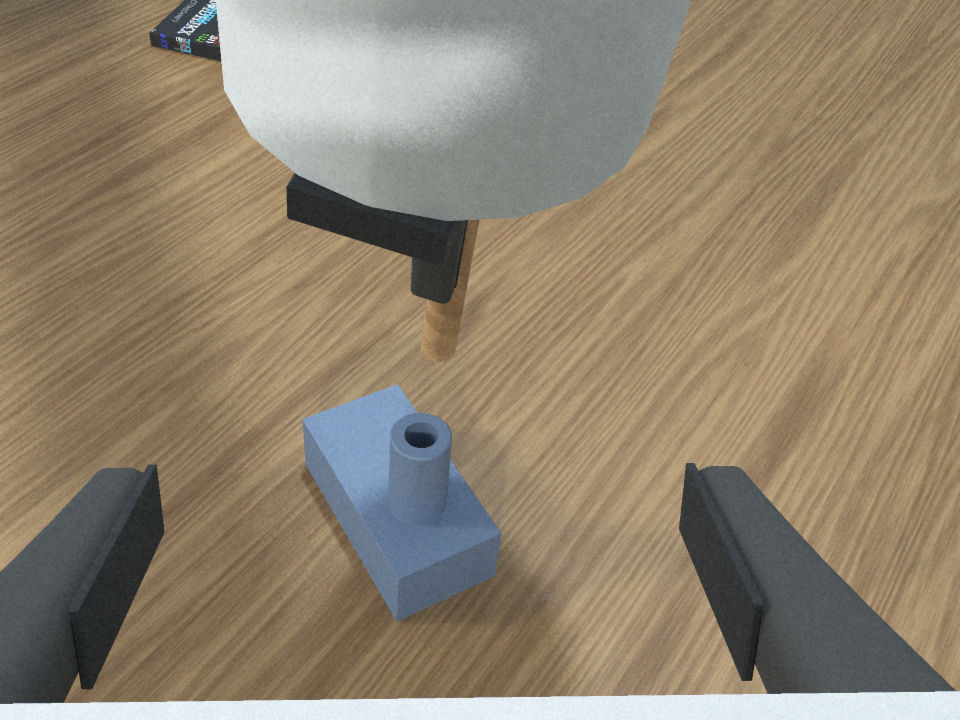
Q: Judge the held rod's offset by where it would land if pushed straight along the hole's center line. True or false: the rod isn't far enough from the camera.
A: False
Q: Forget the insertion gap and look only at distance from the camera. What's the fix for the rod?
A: Move it toward the camera.
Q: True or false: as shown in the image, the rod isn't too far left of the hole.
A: True
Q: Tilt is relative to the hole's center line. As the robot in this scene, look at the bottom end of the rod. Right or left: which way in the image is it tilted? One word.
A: left
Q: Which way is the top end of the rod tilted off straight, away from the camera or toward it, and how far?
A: Toward the camera, 8 degrees
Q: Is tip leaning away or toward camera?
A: away
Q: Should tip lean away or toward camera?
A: toward
